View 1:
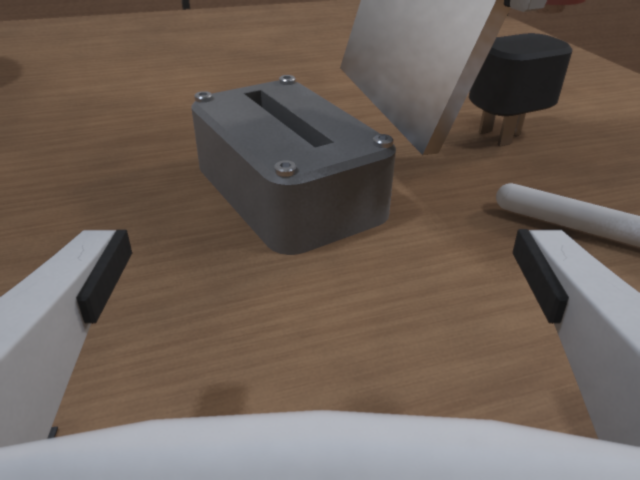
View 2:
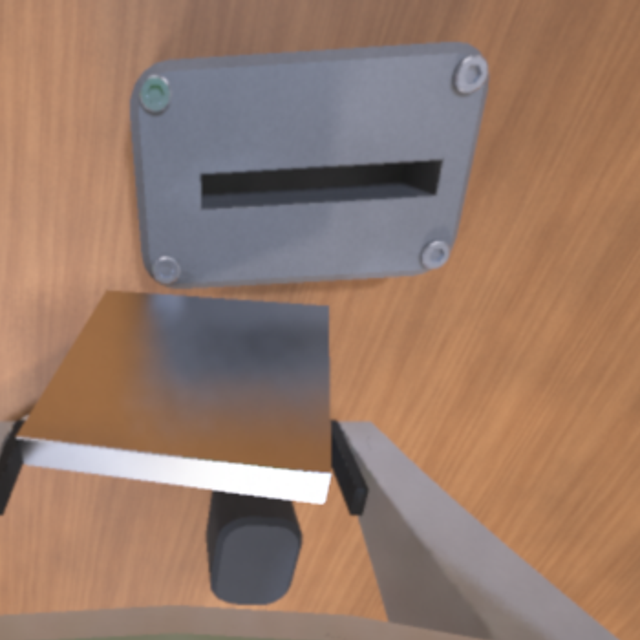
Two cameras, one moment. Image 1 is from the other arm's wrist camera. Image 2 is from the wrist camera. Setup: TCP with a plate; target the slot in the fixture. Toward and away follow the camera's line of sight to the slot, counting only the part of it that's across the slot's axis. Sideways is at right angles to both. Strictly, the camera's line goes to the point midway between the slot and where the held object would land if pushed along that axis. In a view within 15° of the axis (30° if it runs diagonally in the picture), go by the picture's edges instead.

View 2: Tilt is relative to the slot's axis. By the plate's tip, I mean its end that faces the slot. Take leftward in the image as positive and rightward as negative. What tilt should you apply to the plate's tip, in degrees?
15.7°
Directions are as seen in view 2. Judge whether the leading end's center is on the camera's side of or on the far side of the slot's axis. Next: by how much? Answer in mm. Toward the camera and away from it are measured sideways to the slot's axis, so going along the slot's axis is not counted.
Far side, 7.5 mm
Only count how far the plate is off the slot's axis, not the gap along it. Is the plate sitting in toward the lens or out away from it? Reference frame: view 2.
out
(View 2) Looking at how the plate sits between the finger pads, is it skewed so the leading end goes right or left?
Right
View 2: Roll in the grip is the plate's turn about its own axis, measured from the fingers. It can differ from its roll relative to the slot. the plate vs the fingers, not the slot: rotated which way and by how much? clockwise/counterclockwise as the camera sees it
counterclockwise, 1.5°
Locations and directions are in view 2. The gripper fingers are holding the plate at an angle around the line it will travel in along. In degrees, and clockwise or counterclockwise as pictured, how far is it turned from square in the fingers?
1.5 degrees, counterclockwise
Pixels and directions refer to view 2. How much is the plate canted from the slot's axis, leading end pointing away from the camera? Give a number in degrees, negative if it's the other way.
-0.5
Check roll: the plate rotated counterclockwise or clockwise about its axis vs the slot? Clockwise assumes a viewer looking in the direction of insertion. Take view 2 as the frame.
Clockwise
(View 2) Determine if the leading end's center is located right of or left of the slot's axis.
Left
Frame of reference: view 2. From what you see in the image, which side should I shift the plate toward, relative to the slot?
The right
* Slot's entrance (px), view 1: (285, 115)
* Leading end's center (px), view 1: (385, 108)
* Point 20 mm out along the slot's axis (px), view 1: (283, 56)
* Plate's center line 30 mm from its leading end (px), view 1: (421, 17)
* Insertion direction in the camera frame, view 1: [-0.01, 0.80, 0.59]
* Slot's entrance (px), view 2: (320, 185)
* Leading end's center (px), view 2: (213, 310)
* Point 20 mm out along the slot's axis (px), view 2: (346, 202)
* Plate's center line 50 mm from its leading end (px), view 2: (168, 463)
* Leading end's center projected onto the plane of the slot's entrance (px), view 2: (211, 301)
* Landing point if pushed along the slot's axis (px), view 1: (383, 125)
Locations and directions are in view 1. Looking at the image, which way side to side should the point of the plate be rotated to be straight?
Right
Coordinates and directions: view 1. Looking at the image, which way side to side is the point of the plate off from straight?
Left
